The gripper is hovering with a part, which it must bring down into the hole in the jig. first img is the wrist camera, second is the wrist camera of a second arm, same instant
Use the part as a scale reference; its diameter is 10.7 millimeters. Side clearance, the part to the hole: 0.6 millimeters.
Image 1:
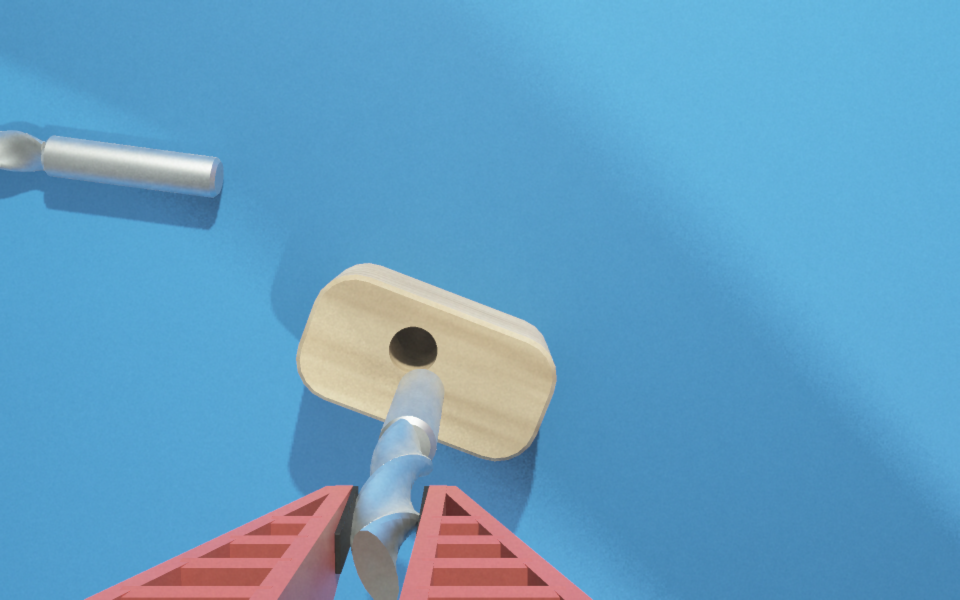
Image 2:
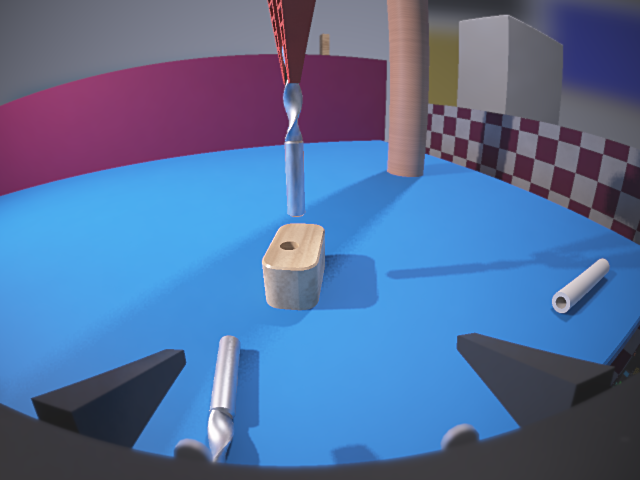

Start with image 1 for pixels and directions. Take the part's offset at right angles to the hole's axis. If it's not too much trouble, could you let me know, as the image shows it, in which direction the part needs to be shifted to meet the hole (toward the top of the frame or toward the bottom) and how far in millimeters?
Toward the top of the frame, 5.7 mm

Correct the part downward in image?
No

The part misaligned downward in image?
Yes

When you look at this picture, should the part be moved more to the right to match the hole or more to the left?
left

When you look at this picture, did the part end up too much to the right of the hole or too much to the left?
right
